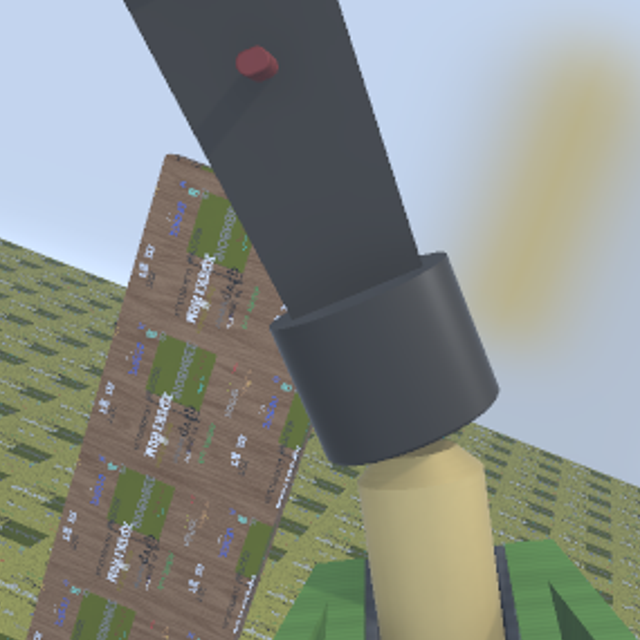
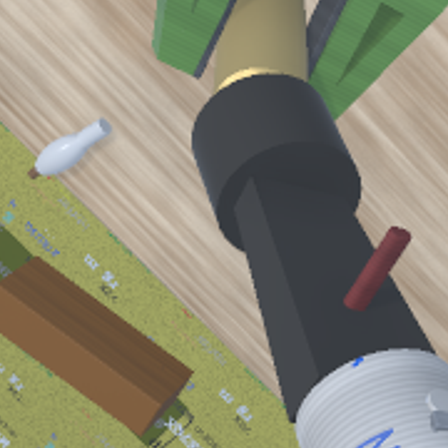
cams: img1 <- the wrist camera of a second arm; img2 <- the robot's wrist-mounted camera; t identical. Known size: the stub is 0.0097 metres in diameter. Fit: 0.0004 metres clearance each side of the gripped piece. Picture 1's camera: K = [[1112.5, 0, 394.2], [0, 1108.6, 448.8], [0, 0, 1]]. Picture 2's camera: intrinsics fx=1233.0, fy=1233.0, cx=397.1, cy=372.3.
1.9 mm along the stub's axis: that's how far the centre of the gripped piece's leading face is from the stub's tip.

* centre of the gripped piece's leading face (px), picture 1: (413, 424)
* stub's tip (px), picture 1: (416, 448)
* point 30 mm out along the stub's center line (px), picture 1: (361, 37)
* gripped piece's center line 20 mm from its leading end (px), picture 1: (308, 173)
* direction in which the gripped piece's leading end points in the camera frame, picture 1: [0.38, 0.89, 0.27]
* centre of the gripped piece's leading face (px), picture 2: (260, 131)
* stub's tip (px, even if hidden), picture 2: (260, 120)
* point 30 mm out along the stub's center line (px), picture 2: (257, 328)
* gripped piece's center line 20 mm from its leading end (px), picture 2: (317, 266)
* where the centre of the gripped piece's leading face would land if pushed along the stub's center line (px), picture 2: (260, 120)
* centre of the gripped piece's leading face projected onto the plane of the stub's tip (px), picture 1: (416, 448)
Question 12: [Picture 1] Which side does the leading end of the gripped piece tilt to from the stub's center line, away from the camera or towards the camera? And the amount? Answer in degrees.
4.7 deg away
